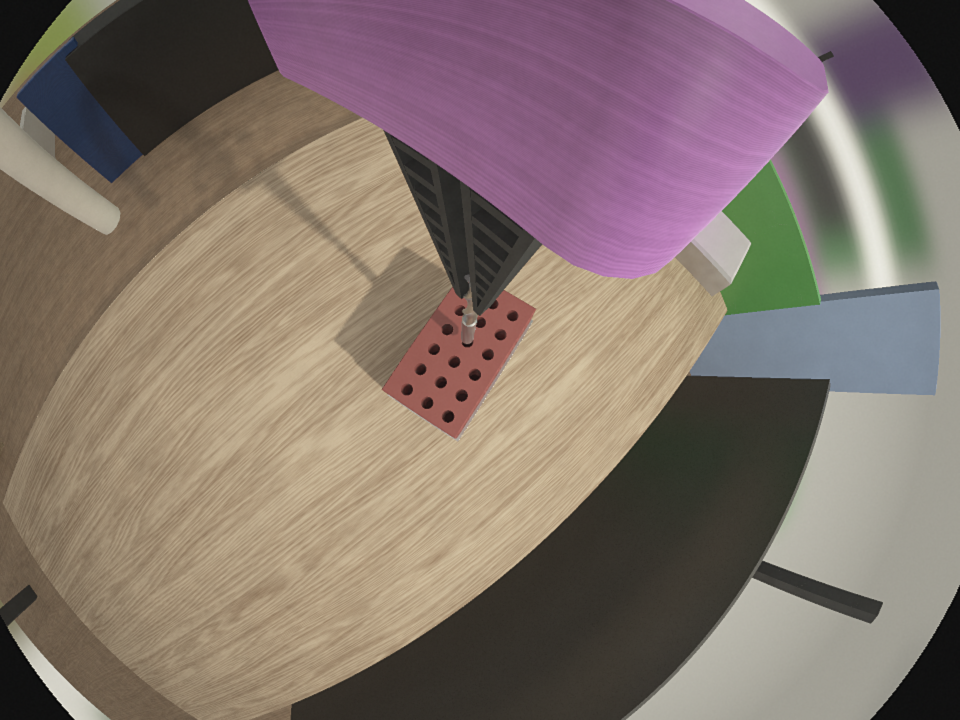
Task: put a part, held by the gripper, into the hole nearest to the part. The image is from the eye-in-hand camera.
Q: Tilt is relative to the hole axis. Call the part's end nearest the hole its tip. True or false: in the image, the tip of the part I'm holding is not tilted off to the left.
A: False

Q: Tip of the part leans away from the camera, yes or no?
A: Yes

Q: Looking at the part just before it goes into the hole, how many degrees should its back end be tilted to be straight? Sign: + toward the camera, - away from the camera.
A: -2°
